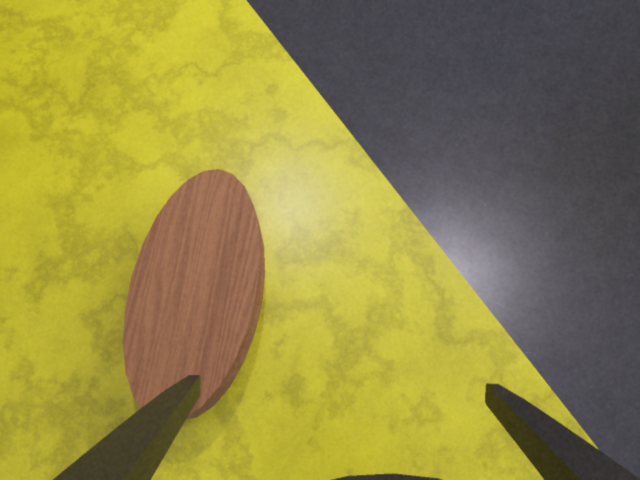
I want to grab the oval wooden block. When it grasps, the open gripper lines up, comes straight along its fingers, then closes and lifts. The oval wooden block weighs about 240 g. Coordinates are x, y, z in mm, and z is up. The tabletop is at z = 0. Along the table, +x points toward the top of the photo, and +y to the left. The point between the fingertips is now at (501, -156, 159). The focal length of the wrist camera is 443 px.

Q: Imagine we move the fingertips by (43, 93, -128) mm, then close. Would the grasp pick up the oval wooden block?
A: Yes

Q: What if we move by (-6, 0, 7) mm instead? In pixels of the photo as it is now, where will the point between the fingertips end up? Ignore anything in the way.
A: (344, 407)

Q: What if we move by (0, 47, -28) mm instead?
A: (224, 390)

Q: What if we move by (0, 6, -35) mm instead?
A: (323, 390)

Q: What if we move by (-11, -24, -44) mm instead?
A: (391, 418)
